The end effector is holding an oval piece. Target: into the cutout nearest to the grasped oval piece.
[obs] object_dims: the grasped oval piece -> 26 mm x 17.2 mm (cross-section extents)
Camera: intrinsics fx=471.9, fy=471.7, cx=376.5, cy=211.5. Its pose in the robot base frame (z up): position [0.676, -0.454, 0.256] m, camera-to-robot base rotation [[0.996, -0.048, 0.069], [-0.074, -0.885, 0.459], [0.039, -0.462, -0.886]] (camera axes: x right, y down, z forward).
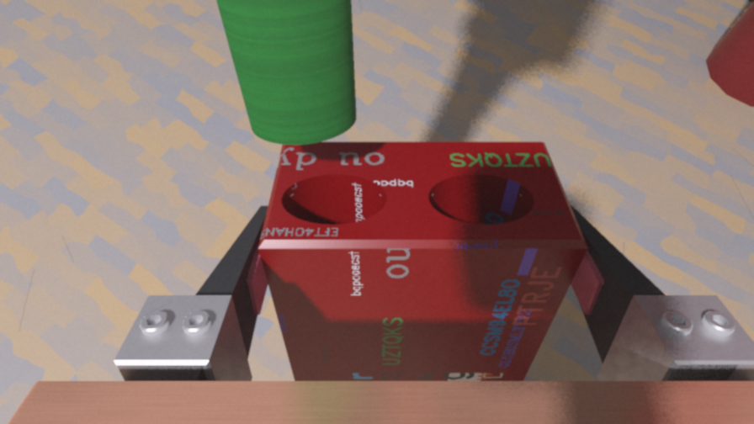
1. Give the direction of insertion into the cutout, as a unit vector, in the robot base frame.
[0.02, -0.30, -0.95]
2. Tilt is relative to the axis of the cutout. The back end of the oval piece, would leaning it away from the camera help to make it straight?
Yes
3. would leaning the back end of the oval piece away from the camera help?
yes
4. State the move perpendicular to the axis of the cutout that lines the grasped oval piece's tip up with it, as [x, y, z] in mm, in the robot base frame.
[5.9, -6.0, 2.0]
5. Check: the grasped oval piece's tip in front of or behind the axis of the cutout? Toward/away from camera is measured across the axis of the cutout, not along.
behind
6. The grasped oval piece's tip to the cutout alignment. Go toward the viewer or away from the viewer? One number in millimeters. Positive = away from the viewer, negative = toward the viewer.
-6.7
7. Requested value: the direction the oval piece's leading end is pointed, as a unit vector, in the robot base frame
[0.03, -0.20, -0.98]
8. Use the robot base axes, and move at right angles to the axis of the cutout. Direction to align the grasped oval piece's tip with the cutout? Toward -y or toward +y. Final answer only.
-y
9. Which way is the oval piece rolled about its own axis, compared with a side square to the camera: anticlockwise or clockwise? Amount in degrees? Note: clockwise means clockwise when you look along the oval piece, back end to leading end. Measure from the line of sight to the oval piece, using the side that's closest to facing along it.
clockwise, 2°
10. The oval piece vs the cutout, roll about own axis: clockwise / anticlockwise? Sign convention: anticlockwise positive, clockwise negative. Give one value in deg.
9
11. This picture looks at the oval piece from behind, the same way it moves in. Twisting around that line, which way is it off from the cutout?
Counterclockwise.
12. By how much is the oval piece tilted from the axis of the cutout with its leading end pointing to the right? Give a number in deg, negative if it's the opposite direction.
1
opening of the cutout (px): [334, 198]
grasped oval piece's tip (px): [304, 120]
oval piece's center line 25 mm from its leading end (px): [289, 26]
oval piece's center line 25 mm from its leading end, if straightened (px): [291, 20]
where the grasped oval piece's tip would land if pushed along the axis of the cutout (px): [312, 183]
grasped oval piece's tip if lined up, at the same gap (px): [328, 134]
